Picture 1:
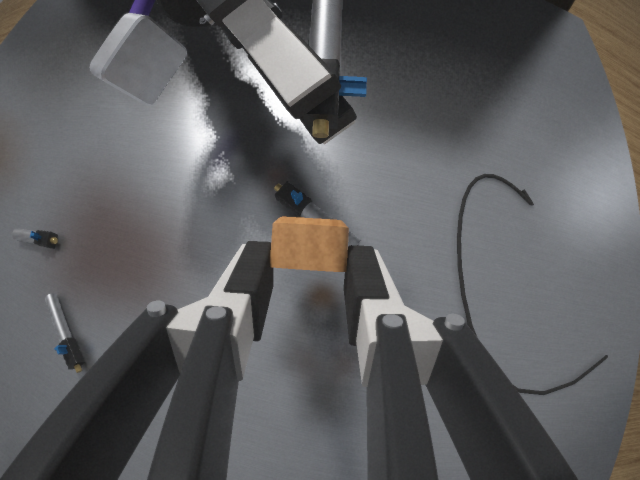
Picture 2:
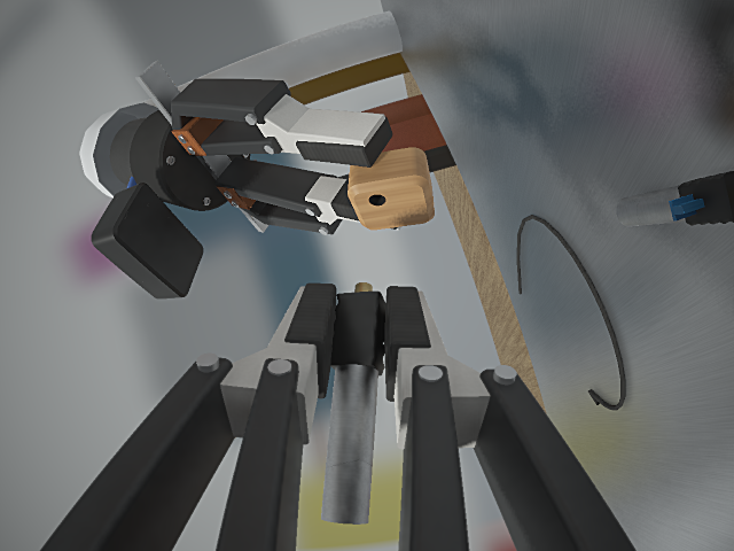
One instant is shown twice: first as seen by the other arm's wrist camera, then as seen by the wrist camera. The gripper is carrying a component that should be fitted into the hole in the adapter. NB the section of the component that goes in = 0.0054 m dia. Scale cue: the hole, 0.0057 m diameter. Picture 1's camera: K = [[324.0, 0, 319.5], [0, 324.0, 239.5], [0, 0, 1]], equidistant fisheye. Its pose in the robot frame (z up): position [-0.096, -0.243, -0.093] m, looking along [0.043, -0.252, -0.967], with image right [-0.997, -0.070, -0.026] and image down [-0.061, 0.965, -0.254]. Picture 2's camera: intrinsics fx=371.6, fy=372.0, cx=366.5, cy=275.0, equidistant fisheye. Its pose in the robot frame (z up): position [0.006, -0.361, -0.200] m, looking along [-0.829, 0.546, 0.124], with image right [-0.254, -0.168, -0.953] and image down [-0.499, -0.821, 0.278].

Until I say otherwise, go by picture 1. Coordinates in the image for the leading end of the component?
(320, 135)
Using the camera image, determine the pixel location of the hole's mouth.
(295, 219)
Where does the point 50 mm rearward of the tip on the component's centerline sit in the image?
(326, 19)
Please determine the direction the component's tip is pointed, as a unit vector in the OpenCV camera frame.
[-0.05, 1.00, -0.01]
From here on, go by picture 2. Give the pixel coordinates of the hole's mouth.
(377, 200)
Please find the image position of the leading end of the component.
(363, 286)
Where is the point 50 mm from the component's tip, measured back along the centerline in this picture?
(349, 455)
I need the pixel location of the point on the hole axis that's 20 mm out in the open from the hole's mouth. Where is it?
(376, 250)
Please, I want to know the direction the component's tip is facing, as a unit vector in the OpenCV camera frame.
[0.07, -0.86, 0.51]
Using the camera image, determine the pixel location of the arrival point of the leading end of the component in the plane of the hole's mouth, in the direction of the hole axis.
(366, 215)
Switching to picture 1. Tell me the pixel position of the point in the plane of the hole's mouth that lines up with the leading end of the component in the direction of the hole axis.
(314, 219)
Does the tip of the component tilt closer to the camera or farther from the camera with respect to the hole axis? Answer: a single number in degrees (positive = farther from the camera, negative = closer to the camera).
+2
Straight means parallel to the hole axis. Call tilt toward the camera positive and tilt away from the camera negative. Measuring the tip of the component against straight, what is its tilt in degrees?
-2°
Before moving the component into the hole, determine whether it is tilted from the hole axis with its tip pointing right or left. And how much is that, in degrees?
right, 1 degree
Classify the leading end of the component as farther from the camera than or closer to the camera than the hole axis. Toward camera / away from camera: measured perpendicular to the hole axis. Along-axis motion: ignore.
closer
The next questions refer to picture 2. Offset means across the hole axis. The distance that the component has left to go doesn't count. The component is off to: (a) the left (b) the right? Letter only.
a
